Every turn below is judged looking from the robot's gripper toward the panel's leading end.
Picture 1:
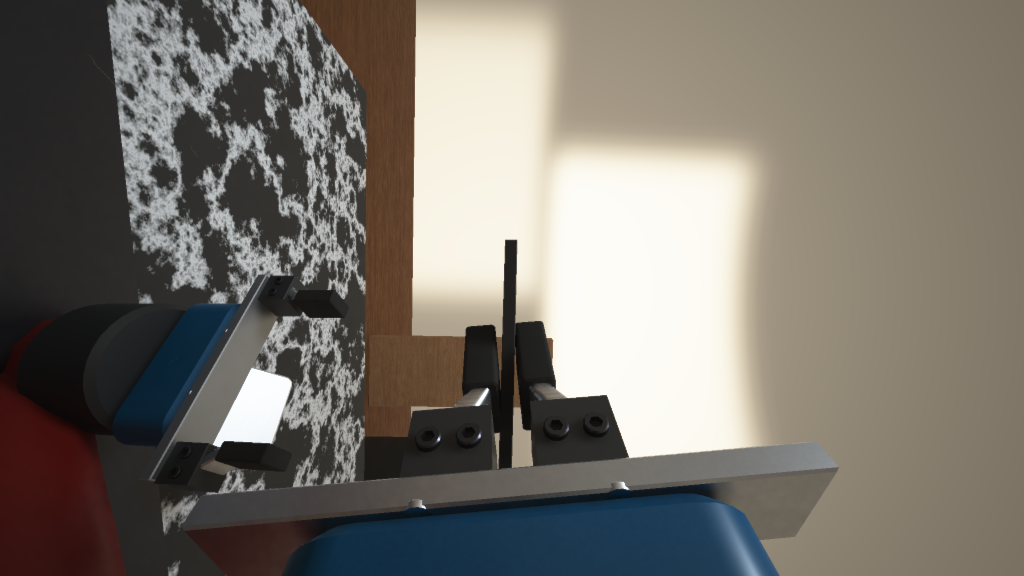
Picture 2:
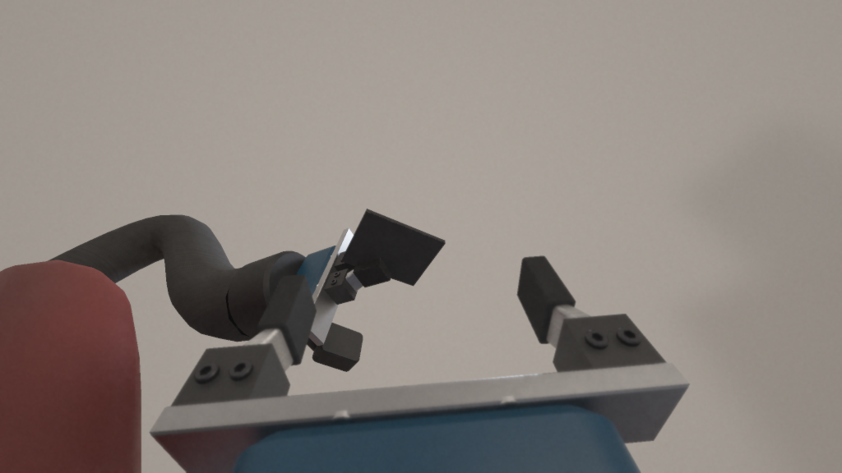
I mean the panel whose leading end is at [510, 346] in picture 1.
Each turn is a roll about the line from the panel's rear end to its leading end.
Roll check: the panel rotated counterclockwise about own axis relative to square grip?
no

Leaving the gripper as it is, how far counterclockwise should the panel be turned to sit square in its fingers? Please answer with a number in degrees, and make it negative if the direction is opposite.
6
